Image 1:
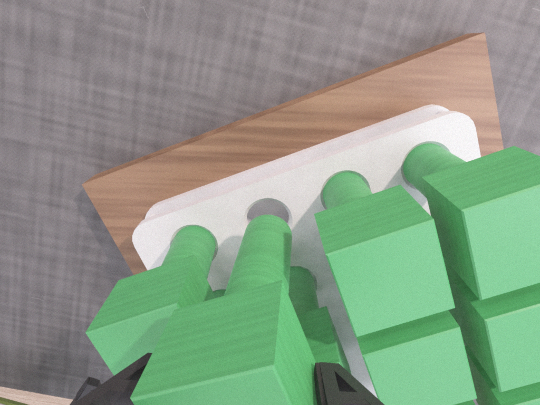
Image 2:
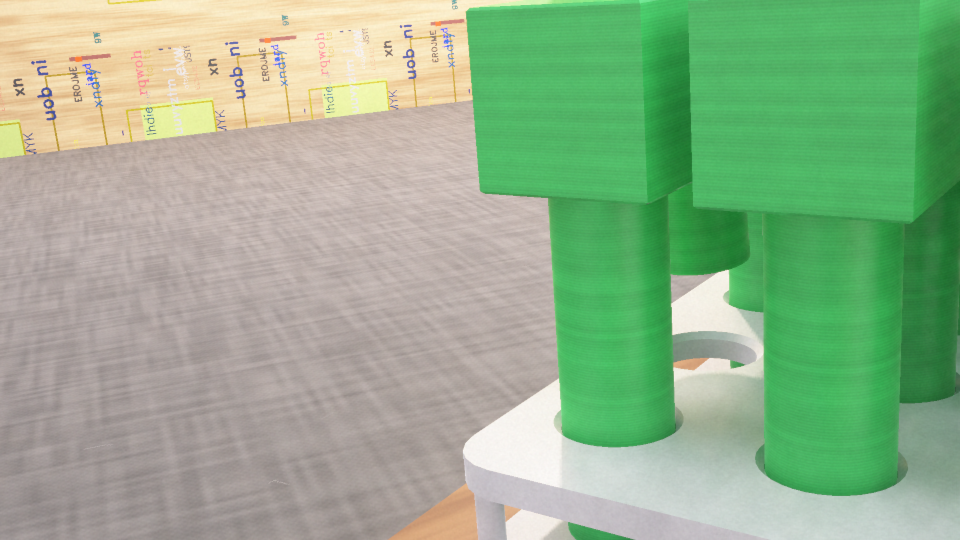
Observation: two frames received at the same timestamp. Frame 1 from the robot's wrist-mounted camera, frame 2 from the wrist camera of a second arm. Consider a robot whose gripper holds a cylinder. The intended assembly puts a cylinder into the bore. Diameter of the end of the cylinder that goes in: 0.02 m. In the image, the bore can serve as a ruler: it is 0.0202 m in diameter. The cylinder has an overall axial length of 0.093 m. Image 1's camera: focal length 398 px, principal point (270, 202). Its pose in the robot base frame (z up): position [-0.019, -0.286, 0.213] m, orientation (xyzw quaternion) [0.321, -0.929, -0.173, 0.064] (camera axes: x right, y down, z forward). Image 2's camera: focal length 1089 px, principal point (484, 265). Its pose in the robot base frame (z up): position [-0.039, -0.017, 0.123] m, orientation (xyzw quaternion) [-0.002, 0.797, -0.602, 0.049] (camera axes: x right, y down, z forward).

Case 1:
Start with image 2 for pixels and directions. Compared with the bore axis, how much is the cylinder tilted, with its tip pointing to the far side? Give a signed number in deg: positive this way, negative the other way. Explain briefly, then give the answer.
If it were straight, the cylinder would be seen about 74° from end-on
It's seen about 71° from end-on
Its rear end leans 74 - 71 = 3° to the near side, so its tip points to the far side
Final answer: 3
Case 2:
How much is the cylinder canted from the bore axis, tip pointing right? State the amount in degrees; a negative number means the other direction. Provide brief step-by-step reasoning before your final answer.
Tip at (699, 257)
10 mm back along its center line: (694, 210)
If it were straight, that would be at (698, 209)
The difference has a component of 3.3 px left
At about 5.17 px/mm, that's 3.3 / 5.17 = 0.6 mm
Its rear end leans asin(0.6 / 10) = 3° that way, so its tip points right
Final answer: 3
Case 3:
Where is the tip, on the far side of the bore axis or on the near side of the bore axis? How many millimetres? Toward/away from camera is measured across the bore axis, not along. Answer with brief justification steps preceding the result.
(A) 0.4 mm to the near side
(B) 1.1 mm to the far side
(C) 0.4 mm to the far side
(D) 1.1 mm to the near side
Image 2: tip at (699, 257), bore at (705, 349)
Image 1: tip at (268, 236), bore at (267, 221)
Let g be the gap along the axis, d the offset away from image 2's camera, and s the offset to the right in image 2
s ≈ -0.9 mm
In image 2 it looks 18.3 mm out along the axis: 0.94 g + 0.35 d = 18.3
In image 1 it looks 6.5 mm out along the axis: 0.41 g - 0.64 d + 0.65 s = 6.5
Solving: g = 19.0 mm, d = 1.1 mm
Final answer: B
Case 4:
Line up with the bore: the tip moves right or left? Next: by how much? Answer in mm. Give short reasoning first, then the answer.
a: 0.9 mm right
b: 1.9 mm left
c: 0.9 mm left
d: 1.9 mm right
Tip at (699, 257), bore at (705, 349)
Gap along the axis ≈ 19.2 mm
Pushed straight in, it lands at (701, 348)
Its miss has a component of 4.6 px left
Scale that way ≈ 5.0 px/mm
Offset = 4.6 / 5.0 = 0.9 mm
Final answer: a
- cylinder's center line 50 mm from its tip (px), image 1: (254, 308)
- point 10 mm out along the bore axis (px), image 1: (267, 230)
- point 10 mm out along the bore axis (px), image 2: (704, 303)
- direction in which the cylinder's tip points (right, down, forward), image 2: [0.15, 0.94, 0.31]
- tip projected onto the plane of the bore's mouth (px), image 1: (268, 218)
